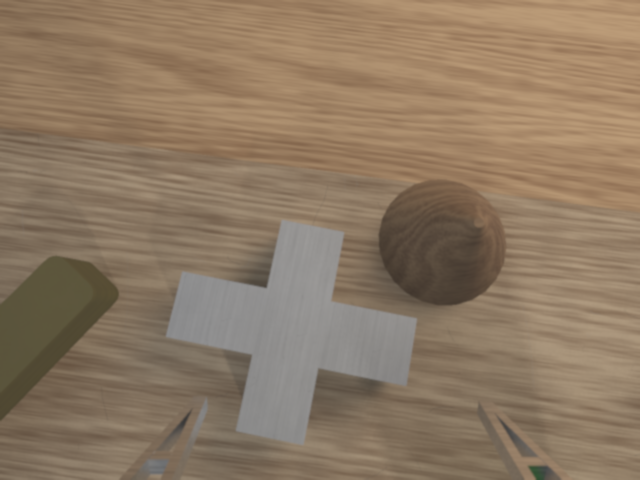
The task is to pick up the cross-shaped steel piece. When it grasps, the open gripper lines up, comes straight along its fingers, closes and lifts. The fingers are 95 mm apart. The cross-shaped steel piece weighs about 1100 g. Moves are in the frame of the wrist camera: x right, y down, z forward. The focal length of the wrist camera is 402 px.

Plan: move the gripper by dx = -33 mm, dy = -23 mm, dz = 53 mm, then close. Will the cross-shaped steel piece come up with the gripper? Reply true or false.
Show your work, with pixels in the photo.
Open fingertips: (169, 309) and (366, 313)
Their height above the table: 9 mm
Way in: a finger hits the cross-shaped steel piece at (379, 342).
Answer: false

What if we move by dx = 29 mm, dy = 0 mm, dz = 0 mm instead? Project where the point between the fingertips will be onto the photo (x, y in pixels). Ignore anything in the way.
(426, 405)

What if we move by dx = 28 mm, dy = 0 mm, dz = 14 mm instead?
(413, 389)

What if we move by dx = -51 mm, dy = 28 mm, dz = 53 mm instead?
(230, 416)

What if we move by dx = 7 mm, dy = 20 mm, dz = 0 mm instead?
(361, 461)
